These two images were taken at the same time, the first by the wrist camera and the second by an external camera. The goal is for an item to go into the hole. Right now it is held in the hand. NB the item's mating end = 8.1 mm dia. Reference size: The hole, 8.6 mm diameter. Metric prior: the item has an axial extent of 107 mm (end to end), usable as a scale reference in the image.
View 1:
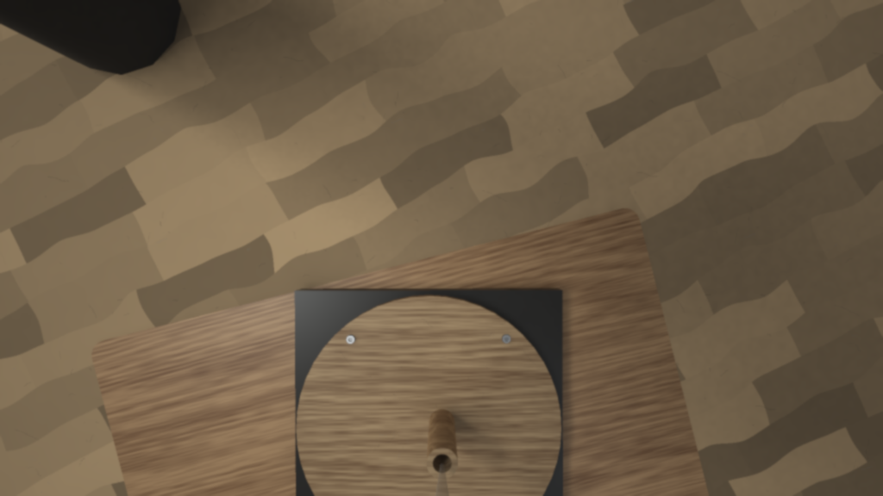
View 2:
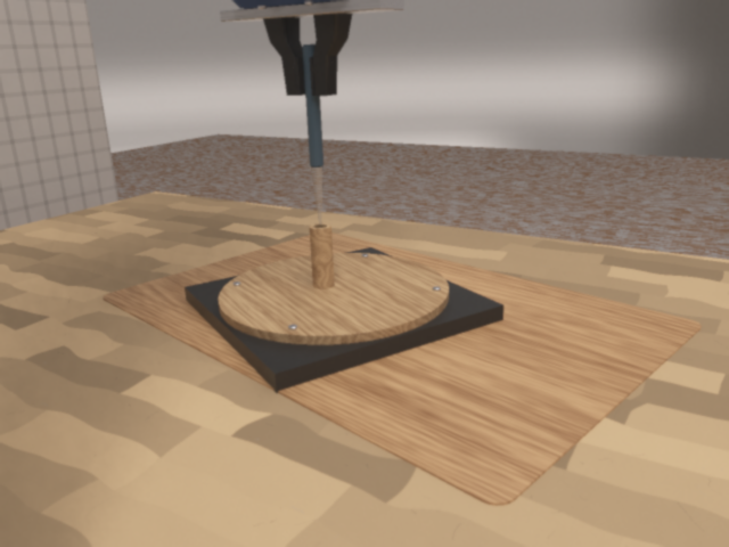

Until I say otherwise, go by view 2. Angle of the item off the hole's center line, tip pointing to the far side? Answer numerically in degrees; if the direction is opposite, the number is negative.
0.0
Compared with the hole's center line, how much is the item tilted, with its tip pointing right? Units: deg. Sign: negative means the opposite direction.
0.0
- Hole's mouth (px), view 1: [442, 463]
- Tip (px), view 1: [442, 465]
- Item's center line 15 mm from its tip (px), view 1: [442, 486]
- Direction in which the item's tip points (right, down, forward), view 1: [0.00, -0.01, 1.00]
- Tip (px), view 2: [320, 224]
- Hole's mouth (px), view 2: [320, 226]
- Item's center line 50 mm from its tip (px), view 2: [315, 144]
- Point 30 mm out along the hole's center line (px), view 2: [317, 179]
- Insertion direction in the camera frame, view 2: [0.03, 0.94, 0.33]
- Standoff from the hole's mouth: 1 mm
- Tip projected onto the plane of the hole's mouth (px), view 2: [320, 226]
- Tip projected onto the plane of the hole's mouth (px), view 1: [442, 463]
